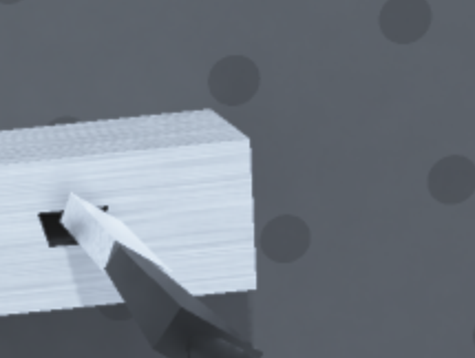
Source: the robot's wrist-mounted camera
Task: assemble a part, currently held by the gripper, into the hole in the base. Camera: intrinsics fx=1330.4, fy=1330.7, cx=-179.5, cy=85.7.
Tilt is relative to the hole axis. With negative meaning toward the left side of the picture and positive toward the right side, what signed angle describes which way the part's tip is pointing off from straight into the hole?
-5°

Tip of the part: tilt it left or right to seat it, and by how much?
Right by 5°

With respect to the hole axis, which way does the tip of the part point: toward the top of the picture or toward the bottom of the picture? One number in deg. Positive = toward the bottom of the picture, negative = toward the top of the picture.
0

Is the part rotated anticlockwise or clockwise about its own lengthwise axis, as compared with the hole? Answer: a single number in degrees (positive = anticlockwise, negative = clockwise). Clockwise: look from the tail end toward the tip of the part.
-37

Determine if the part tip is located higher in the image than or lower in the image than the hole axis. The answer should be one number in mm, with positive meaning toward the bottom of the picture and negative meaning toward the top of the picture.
-2

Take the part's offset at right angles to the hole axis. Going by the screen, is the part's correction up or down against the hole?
The correction is down on the screen.
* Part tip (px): [87, 219]
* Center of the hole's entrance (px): [74, 227]
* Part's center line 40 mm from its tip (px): [202, 345]
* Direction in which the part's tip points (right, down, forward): [-0.08, -0.20, 0.98]
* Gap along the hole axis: 2 mm
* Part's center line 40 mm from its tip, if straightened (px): [169, 344]
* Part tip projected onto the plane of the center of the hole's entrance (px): [84, 214]
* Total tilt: 5°
